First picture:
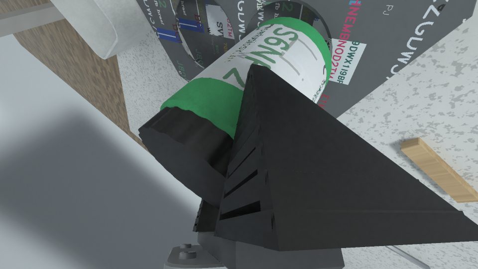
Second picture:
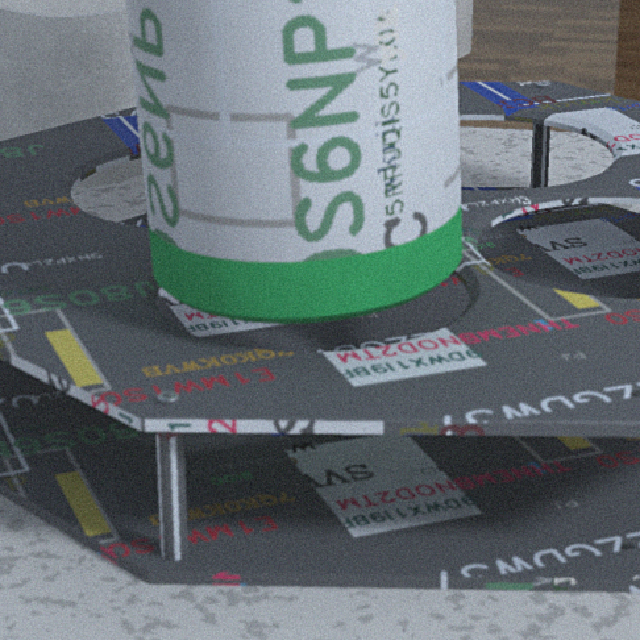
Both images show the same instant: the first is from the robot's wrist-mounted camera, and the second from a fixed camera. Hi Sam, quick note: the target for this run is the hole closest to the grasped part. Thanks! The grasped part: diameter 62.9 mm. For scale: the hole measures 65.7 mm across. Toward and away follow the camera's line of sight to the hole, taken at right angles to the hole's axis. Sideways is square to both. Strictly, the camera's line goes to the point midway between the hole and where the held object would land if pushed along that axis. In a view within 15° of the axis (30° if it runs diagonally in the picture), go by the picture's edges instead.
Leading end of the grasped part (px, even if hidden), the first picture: (285, 65)
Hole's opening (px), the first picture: (280, 54)
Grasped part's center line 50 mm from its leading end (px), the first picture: (250, 107)
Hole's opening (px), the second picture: (312, 285)
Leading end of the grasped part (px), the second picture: (307, 266)
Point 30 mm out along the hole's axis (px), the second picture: (311, 147)
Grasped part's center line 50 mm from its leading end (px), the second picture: (291, 25)
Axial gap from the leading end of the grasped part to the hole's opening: 7.1 mm
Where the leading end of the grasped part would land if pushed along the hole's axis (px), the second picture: (308, 298)
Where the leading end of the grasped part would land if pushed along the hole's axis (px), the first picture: (288, 61)
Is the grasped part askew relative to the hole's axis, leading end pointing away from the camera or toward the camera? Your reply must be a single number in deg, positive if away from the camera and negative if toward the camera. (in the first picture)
-3
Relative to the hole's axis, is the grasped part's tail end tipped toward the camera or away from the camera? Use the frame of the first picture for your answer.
Away
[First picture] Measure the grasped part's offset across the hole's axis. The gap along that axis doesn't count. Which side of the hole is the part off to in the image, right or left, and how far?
Right, 7.4 mm
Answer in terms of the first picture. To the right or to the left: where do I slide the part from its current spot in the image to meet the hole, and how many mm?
To the left, 7.4 mm
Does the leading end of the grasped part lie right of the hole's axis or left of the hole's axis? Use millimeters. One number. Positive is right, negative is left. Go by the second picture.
-0.9
